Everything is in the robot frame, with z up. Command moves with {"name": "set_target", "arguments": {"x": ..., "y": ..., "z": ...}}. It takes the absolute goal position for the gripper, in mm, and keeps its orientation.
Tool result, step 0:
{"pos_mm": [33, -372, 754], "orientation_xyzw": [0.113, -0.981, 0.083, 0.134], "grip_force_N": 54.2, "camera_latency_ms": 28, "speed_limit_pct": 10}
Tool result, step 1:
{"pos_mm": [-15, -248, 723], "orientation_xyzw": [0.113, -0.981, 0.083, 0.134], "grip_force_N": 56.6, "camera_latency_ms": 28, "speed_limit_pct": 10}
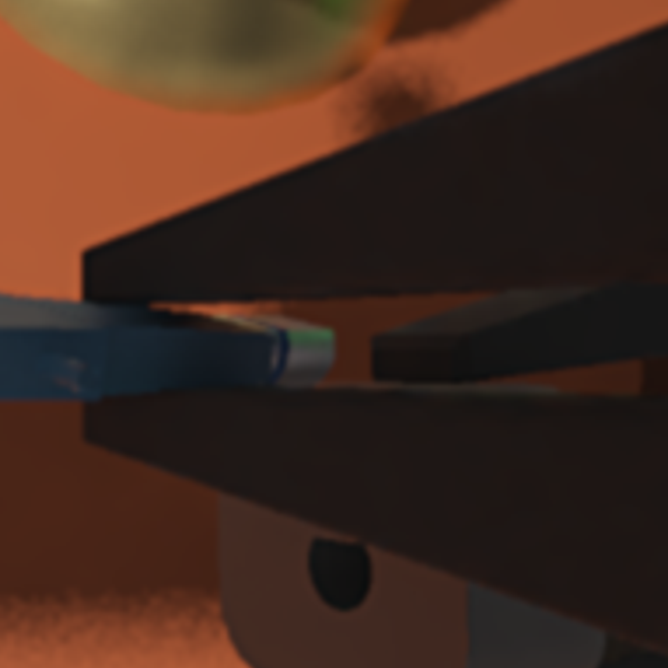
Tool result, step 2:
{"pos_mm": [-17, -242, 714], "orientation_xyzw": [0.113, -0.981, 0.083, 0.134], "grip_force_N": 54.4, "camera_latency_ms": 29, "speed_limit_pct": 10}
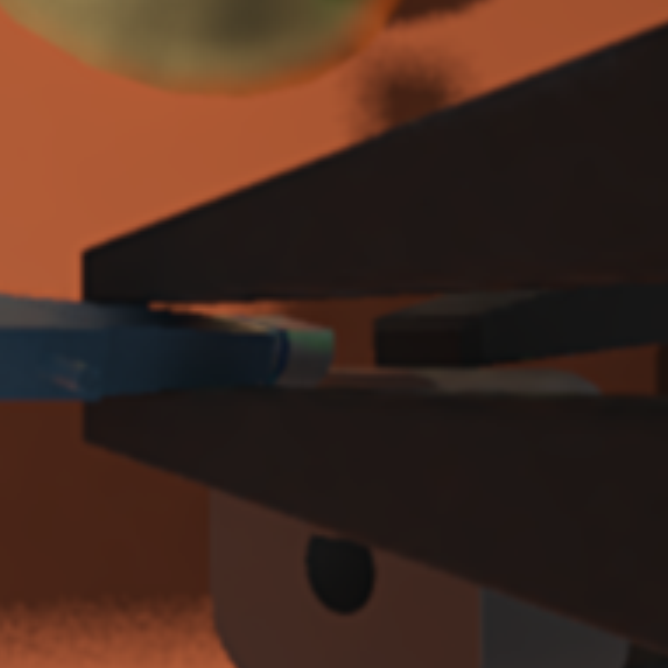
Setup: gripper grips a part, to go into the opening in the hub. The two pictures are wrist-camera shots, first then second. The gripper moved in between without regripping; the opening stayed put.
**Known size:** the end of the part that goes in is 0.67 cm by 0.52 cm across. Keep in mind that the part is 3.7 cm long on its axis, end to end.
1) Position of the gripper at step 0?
[33, -372, 754]
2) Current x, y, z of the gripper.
[-17, -242, 714]
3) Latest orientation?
[0.113, -0.981, 0.083, 0.134]
